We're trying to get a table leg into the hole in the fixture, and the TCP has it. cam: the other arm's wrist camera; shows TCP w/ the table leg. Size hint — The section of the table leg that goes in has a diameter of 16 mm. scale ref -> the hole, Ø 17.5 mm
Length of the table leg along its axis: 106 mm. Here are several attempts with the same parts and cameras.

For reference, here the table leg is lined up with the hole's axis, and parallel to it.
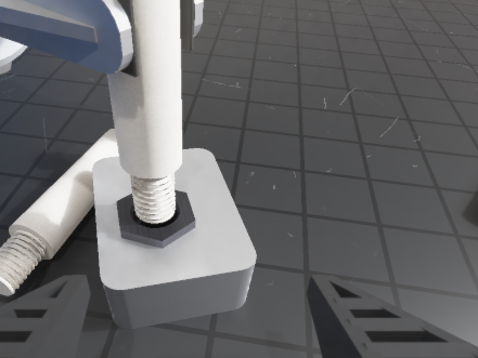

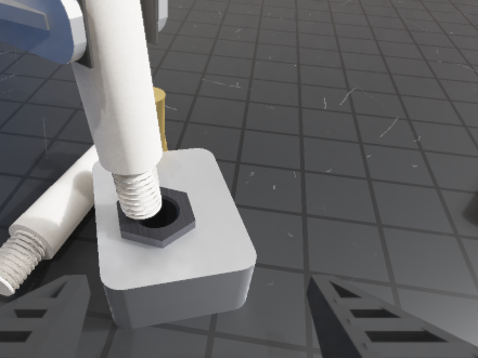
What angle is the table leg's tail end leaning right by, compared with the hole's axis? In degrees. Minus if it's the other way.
-4
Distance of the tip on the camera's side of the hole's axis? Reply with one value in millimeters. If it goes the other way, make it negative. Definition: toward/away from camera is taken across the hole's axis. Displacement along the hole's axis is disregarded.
-1.0
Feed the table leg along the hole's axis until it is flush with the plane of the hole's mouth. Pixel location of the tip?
(142, 209)

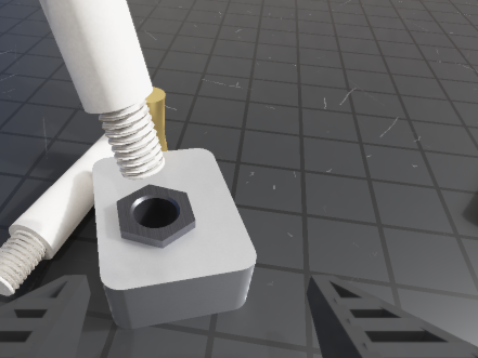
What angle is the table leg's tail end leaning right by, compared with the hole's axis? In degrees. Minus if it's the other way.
-13
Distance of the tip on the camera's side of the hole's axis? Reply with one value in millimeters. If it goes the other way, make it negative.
1.5
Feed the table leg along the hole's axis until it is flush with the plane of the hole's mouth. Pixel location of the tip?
(148, 213)

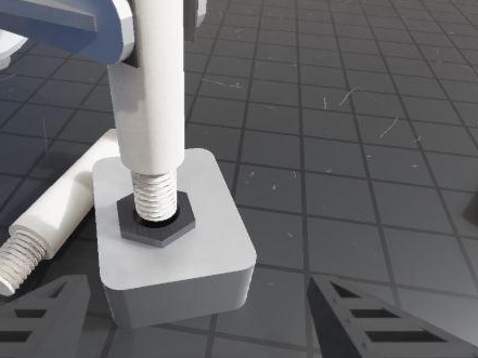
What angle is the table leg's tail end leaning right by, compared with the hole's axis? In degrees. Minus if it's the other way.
0
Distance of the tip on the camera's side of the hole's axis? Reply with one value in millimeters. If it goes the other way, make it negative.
1.6
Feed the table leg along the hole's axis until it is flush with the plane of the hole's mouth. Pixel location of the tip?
(156, 213)

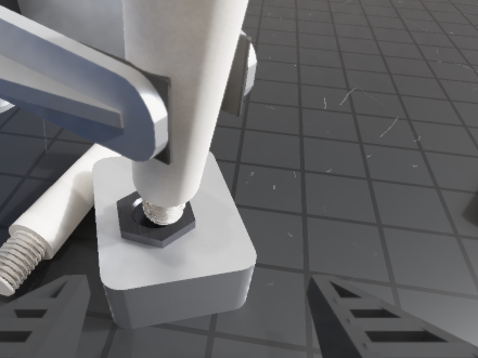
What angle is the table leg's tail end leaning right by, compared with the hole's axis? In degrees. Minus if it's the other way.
3
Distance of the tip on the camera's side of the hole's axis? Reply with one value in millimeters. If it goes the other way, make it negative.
3.5
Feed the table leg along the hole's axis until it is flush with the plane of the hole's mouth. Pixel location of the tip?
(164, 216)

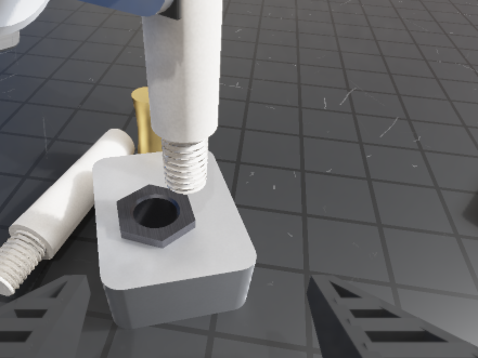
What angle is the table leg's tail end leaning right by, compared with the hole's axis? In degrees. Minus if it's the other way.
-2
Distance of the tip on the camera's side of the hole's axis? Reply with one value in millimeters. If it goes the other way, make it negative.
-2.8
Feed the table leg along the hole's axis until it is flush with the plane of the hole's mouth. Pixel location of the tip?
(185, 205)

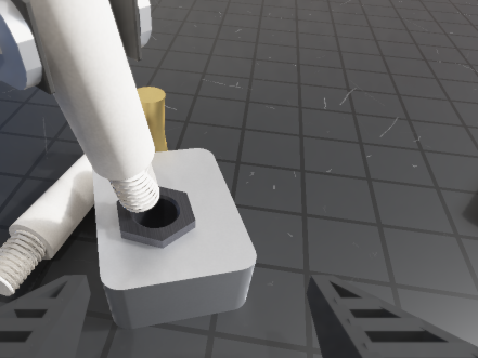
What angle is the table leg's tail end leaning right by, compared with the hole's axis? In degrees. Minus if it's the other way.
-10
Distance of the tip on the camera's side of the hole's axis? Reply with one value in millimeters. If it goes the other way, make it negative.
-2.7
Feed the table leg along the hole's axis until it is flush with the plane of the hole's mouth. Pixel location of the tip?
(141, 207)

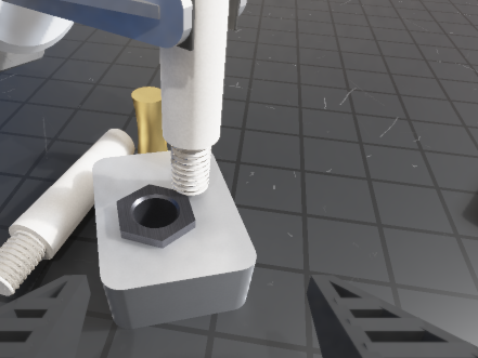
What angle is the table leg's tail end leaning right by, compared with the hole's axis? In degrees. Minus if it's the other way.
0
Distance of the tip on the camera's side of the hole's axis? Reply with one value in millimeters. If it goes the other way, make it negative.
-15.8
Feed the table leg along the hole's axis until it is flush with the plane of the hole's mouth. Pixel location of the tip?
(190, 184)
